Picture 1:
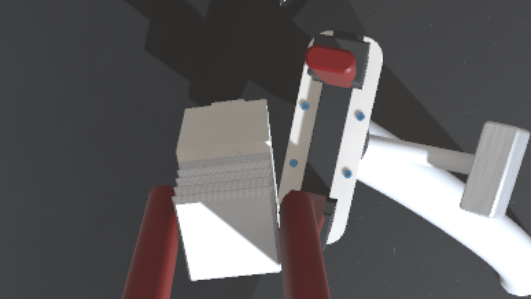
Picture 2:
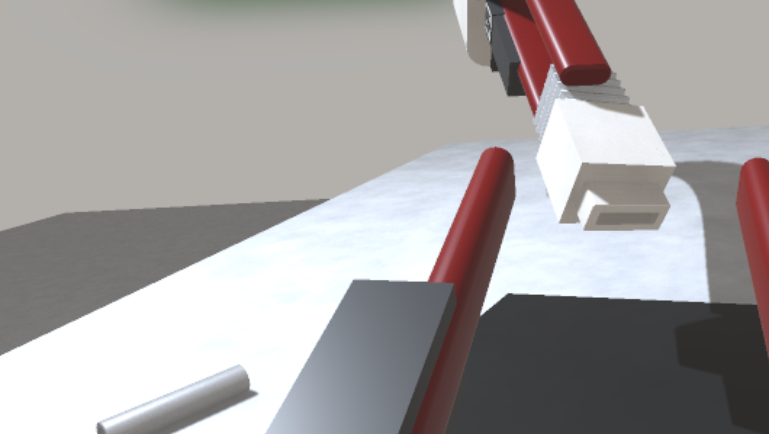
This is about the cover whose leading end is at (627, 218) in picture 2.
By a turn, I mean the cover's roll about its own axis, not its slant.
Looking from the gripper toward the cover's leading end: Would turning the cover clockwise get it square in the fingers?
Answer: Yes
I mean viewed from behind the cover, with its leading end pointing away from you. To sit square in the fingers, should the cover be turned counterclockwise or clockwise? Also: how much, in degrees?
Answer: Clockwise, 10°
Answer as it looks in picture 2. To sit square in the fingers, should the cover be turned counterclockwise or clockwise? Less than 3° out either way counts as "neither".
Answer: Counterclockwise
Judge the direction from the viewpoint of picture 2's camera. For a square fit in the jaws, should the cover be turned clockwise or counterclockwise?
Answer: Counterclockwise
